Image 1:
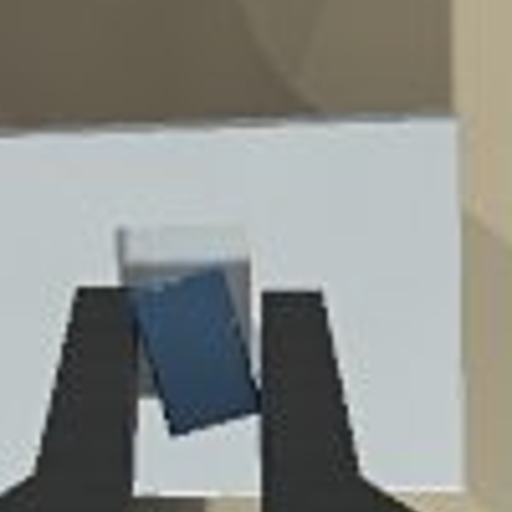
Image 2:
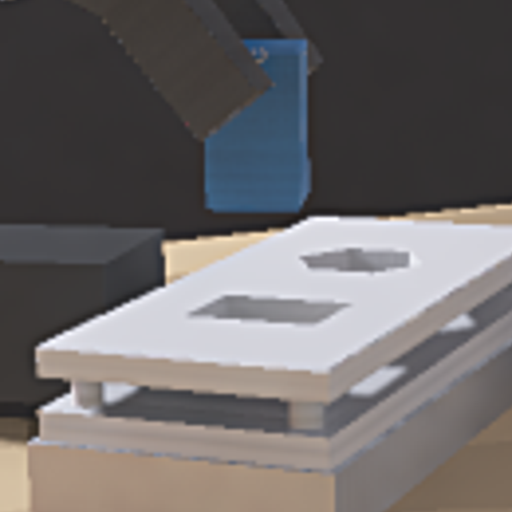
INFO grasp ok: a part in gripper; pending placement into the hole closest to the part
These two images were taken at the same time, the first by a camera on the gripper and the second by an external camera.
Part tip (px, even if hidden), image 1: (197, 332)
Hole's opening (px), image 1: (185, 313)
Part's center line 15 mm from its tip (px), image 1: (196, 345)
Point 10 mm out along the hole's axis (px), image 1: (177, 322)
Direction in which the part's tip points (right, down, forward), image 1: [0.00, -0.10, 0.99]
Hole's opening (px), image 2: (268, 309)
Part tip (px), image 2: (257, 203)
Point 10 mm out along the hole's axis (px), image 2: (268, 245)
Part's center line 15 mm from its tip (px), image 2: (256, 105)
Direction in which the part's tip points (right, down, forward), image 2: [0.04, 0.94, 0.33]
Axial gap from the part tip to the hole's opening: 16.9 mm
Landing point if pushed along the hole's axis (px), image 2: (258, 313)
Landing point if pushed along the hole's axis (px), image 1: (208, 316)

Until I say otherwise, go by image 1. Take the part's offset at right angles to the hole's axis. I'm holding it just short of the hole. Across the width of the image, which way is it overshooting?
To the right.

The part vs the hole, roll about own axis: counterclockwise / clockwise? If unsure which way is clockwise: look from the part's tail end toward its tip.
Counterclockwise

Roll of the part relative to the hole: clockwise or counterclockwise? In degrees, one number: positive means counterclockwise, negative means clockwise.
14

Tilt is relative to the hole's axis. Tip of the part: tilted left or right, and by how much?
Left by 4°

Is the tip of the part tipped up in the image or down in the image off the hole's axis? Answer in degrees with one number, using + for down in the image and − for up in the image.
2

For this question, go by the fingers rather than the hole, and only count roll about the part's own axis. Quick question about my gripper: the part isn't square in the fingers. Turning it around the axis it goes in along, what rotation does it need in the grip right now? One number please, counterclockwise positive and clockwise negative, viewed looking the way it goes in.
-17°

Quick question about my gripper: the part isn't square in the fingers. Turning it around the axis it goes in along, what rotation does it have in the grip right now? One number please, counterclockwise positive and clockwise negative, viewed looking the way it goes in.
17°
